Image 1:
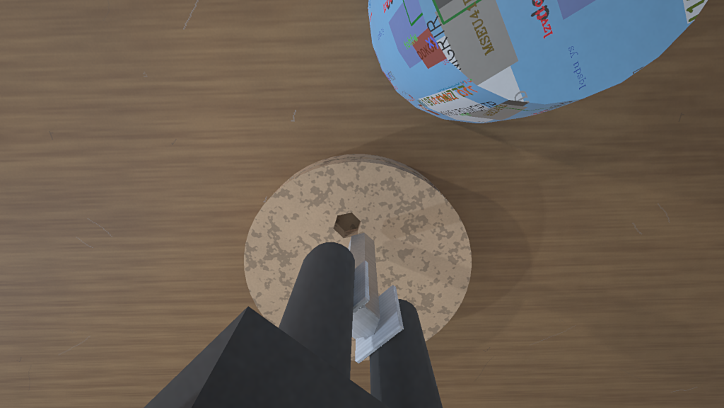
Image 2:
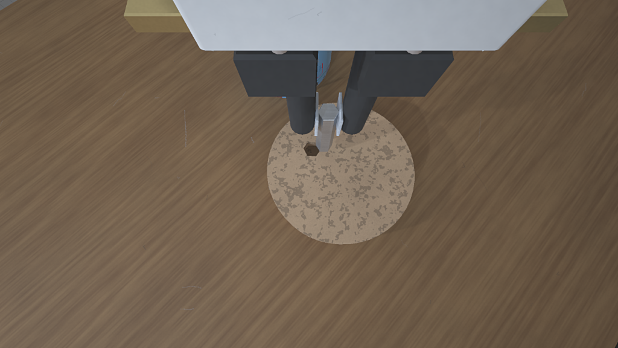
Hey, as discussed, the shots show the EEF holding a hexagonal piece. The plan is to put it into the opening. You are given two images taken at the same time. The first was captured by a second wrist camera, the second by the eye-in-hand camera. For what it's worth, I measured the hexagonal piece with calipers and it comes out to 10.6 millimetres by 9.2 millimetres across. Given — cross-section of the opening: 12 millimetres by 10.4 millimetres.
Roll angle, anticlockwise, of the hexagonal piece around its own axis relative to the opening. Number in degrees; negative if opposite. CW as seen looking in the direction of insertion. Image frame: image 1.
3
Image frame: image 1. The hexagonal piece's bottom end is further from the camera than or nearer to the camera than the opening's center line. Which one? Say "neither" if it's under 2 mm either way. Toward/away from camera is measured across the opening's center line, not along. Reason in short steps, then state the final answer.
Image 1: tip at (361, 244), opening at (347, 225)
Image 2: tip at (323, 145), opening at (312, 148)
Let g be the gap along the axis, d the offset away from image 1's camera, and s the offset to the right in image 1
s ≈ 5.9 mm
In image 1 it looks 6.6 mm out along the axis: 0.4 g + 0.91 d - 0.06 s = 6.6
In image 2 it looks 2.7 mm out along the axis: 0.36 g - 0.68 d + 0.63 s = 2.7
Solving: g = 6.3 mm, d = 4.9 mm
Final answer: Further
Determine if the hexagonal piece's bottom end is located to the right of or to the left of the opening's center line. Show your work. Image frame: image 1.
Tip at (361, 244), opening at (347, 225)
Gap along the axis ≈ 6.3 mm
Pushed straight in, it lands at (361, 237)
Its miss has a component of 14.3 px to the right
Scale that way ≈ 2.43 px/mm
Offset = 14.3 / 2.43 = 5.9 mm
Final answer: Right
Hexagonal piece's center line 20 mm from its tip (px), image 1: (360, 272)
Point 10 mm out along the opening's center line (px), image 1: (346, 236)
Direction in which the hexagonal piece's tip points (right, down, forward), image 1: [0.01, -0.33, 0.94]
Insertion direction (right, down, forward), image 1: [0.00, -0.33, 0.94]
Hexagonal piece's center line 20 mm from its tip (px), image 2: (325, 132)
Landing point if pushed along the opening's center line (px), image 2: (323, 148)
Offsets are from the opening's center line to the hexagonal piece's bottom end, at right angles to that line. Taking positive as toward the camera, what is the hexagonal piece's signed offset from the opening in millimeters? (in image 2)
-0.9 mm
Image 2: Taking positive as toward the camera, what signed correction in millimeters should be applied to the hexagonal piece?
+0.9 mm
